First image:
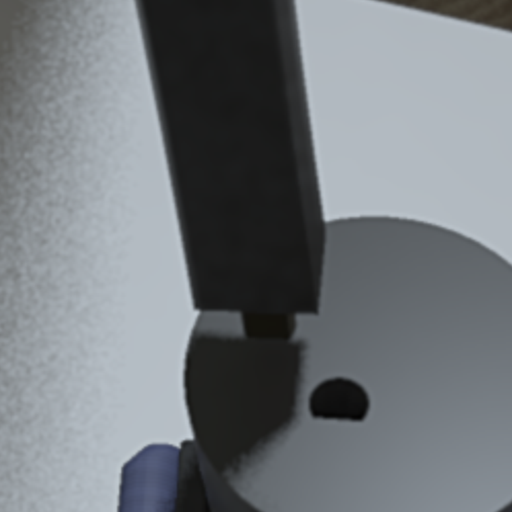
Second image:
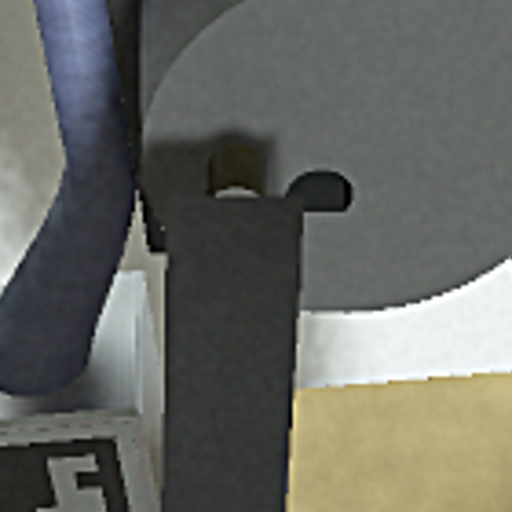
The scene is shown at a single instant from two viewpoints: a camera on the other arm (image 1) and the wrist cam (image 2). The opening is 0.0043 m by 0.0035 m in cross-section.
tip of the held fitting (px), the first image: (270, 326)
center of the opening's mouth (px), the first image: (339, 403)
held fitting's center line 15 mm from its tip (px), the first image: (246, 178)
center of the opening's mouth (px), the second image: (319, 196)
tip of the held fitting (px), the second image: (237, 166)
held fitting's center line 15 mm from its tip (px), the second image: (231, 345)
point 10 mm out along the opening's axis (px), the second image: (325, 311)
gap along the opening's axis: 2 mm
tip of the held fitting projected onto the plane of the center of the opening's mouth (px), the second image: (237, 142)
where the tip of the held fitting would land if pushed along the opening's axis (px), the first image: (271, 343)
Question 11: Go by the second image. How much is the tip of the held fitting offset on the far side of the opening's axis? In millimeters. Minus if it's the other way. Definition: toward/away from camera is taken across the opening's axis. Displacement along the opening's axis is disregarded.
-5
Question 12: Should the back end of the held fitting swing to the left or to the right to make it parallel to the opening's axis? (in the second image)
right
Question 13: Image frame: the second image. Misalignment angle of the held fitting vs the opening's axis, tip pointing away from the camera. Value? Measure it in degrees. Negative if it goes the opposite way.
1
